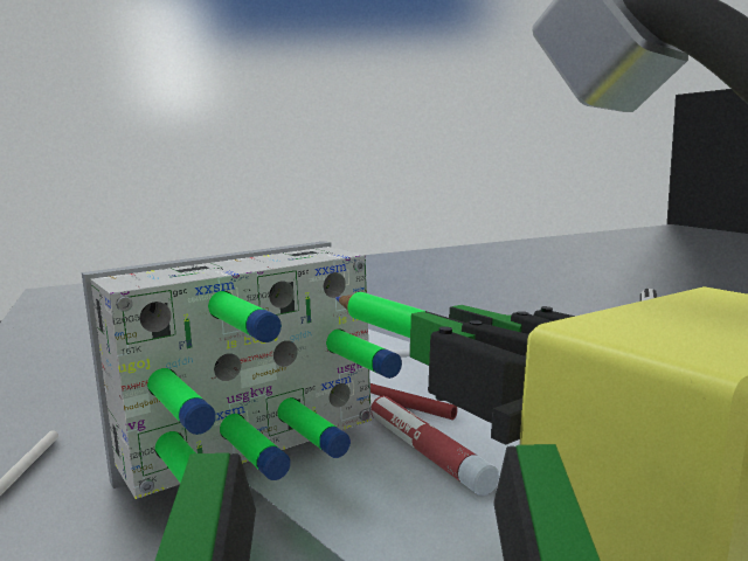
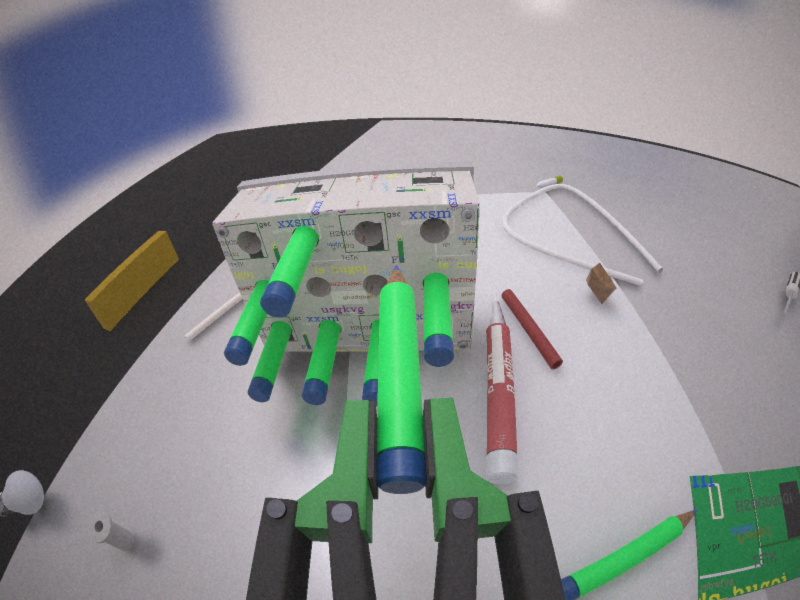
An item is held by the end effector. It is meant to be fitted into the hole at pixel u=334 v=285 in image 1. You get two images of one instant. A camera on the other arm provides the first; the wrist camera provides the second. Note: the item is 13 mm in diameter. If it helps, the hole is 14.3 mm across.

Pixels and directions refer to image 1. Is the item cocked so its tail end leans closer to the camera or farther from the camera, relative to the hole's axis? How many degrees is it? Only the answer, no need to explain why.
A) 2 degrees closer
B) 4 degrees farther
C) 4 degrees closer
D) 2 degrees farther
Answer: B
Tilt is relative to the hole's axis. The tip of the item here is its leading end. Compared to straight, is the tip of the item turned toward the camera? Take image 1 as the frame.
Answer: Yes
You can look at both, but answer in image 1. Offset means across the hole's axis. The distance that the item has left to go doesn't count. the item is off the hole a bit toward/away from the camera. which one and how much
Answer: toward, 15.7 mm
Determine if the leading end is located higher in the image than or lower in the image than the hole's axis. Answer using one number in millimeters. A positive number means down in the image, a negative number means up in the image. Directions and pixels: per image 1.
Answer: 6.1
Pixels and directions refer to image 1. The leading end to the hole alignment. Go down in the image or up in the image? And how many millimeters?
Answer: 6.1 mm up
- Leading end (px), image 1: (336, 298)
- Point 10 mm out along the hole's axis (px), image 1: (344, 288)
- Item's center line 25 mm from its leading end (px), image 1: (367, 308)
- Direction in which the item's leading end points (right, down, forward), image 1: [-0.63, -0.17, 0.76]
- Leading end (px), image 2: (396, 266)
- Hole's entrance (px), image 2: (434, 230)
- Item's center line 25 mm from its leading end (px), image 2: (397, 307)
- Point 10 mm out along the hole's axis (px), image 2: (435, 241)
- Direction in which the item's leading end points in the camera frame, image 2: [-0.02, -0.67, 0.74]
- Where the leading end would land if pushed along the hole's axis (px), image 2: (399, 230)
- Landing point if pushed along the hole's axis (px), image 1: (307, 288)
